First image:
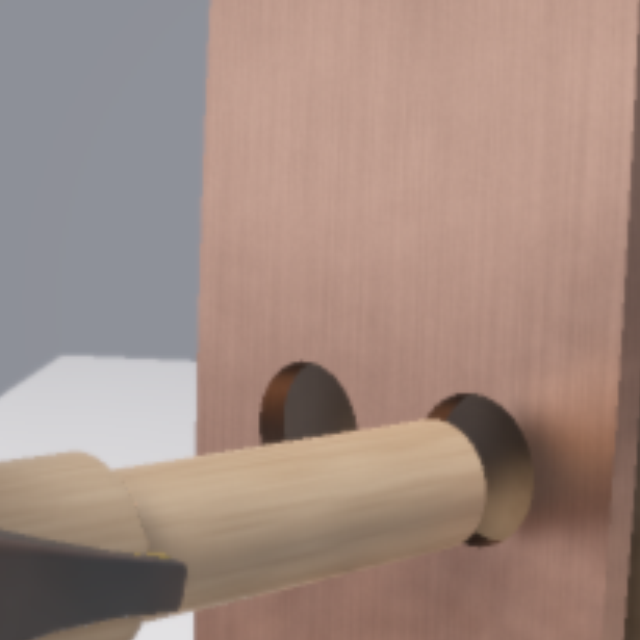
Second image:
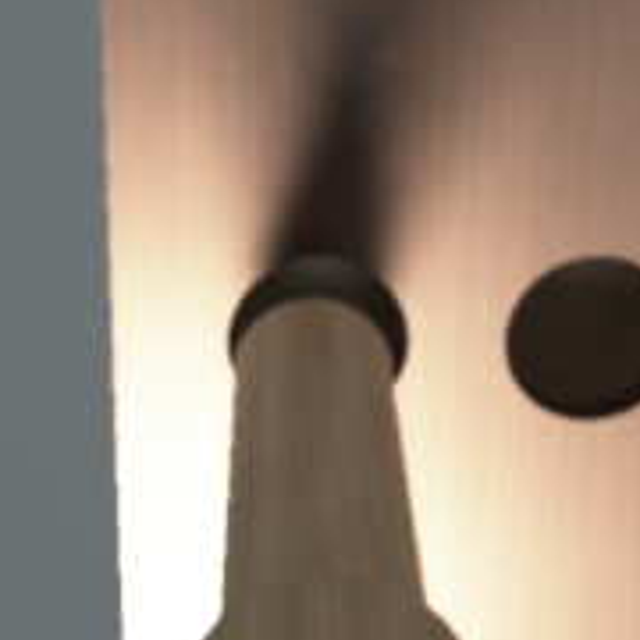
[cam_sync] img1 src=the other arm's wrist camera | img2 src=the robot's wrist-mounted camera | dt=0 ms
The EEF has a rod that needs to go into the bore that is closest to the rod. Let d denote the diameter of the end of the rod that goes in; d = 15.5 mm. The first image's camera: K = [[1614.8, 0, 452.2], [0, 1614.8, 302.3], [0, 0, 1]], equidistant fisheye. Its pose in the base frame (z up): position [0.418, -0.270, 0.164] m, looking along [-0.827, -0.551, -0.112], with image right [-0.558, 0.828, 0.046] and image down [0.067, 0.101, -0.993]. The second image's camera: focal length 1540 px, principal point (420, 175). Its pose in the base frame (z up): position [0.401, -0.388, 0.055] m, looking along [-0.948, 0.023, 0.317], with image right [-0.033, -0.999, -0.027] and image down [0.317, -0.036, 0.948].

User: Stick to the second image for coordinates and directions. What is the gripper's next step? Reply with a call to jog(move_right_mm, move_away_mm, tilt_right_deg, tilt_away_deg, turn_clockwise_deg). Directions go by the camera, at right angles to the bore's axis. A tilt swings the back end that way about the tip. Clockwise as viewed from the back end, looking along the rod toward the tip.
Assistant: jog(0.7, 0.5, 0, 0, 0)
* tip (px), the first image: (435, 484)
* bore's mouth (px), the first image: (472, 470)
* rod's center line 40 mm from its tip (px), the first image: (172, 537)
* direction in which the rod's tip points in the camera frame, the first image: [0.65, -0.05, 0.76]
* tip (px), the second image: (312, 371)
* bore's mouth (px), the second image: (318, 343)
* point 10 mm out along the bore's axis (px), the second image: (320, 386)
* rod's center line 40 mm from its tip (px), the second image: (323, 609)
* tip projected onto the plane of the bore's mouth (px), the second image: (310, 338)
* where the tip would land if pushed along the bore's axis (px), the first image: (476, 475)
